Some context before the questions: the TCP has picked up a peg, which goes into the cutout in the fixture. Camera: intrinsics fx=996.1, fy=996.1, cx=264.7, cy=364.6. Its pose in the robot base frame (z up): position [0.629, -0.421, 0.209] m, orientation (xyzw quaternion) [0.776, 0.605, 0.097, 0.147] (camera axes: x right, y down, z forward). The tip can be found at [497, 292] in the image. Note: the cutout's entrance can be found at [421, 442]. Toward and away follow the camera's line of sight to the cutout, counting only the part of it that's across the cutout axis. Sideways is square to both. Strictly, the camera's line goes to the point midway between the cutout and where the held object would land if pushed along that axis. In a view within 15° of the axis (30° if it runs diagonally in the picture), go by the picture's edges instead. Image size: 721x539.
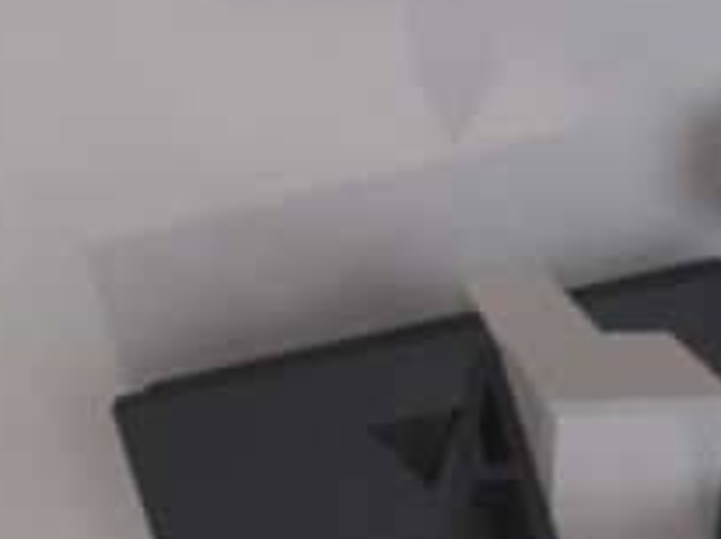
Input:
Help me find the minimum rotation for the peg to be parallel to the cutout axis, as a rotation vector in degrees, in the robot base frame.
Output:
[0, 0, 0]
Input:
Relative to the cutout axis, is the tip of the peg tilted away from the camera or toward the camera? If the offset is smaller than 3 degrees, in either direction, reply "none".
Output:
none
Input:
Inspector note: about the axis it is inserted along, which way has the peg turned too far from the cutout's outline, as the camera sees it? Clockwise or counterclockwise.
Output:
clockwise
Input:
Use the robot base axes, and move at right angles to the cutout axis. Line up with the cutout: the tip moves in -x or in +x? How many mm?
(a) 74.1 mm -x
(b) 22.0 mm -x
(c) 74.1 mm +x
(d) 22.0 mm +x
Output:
d
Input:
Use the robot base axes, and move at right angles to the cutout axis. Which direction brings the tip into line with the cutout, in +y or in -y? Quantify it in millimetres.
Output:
-y, 15.6 mm
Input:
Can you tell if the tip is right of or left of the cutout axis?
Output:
right
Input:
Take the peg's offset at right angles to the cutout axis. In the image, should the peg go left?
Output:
Yes
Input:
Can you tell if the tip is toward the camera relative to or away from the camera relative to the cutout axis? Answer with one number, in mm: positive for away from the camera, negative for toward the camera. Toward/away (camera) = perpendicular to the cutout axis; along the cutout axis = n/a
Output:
-18.6
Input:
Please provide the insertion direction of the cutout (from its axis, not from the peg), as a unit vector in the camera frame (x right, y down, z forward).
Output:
[0.03, -0.35, 0.94]
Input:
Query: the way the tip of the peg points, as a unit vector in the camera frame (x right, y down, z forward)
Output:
[0.03, -0.34, 0.94]
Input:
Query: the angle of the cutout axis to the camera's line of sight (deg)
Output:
25.6 degrees
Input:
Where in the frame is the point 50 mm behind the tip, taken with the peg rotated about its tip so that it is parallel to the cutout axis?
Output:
[591, 430]
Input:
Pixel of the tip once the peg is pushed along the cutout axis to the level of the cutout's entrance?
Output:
[495, 289]
